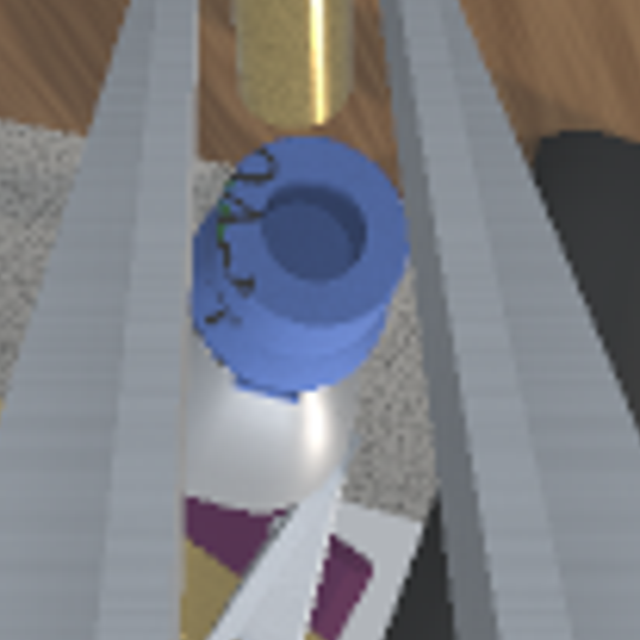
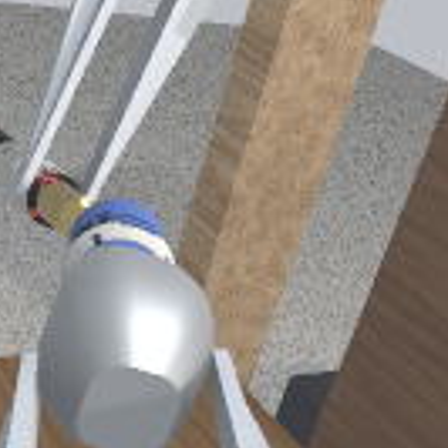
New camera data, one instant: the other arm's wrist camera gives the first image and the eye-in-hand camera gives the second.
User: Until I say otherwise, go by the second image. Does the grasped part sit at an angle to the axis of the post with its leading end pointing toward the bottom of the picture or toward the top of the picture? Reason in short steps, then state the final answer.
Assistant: Leading end at (116, 242)
50 mm back along its center line: (123, 348)
If it were straight, that would be at (205, 311)
The difference has a component of 34.5 px toward the bottom of the picture
At about 5.2 px/mm, that's 34.5 / 5.2 = 6.6 mm
Its back end leans asin(6.6 / 50) = 8° that way, so its leading end points toward the top of the picture
Answer: up
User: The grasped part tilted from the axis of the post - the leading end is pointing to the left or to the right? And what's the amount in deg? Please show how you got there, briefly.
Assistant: Leading end at (116, 242)
50 mm back along its center line: (123, 348)
If it were straight, that would be at (205, 311)
The difference has a component of 75.7 px to the left
At about 5.23 px/mm, that's 75.7 / 5.23 = 14.5 mm
Its back end leans asin(14.5 / 50) = 17° that way, so its leading end points to the right
Answer: right, 17 deg
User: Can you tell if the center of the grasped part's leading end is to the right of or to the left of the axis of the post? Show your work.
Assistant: Leading end at (116, 242), post at (82, 222)
Gap along the axis ≈ 21.1 mm
Pushed straight on, it lands at (89, 222)
Its miss has a component of 6.7 px to the right
Scale that way ≈ 3.89 px/mm
Offset = 6.7 / 3.89 = 1.7 mm
Answer: right
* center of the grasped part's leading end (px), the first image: (313, 228)
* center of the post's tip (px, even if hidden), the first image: (295, 95)
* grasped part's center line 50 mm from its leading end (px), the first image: (245, 369)
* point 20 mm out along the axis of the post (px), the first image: (299, 216)
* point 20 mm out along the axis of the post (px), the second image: (107, 242)
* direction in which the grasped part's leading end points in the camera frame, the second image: [0.00, -0.40, 0.91]
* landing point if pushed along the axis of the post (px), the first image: (310, 101)
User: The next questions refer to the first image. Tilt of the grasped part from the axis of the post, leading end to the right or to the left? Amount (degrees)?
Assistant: right, 11 deg
